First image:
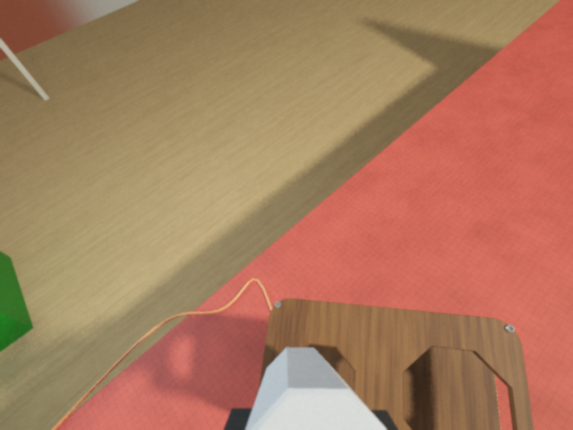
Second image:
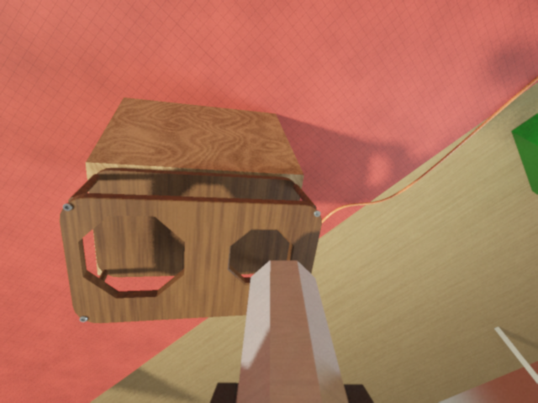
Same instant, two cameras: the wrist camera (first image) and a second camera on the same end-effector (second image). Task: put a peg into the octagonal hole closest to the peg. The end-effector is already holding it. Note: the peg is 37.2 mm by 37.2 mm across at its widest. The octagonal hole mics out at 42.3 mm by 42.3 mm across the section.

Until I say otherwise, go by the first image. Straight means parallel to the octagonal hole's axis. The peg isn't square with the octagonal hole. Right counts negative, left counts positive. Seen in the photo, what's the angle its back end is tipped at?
-12°
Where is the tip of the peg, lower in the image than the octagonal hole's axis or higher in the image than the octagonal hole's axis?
higher
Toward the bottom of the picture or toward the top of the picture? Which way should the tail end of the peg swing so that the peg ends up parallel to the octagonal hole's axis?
up
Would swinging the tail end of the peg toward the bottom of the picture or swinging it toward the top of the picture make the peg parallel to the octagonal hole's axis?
up
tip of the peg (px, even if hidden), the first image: (300, 383)
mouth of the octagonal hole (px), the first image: (319, 381)
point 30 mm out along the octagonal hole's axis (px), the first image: (313, 385)
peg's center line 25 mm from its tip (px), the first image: (302, 394)
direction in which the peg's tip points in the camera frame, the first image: [0.00, 0.30, 0.95]
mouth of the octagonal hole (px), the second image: (261, 257)
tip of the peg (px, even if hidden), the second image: (282, 287)
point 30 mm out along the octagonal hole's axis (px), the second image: (270, 286)
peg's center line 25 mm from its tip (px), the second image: (284, 315)
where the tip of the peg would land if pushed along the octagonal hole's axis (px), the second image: (271, 257)
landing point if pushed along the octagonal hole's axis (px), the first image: (308, 379)
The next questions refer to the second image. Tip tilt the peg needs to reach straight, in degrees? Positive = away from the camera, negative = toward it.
-10°
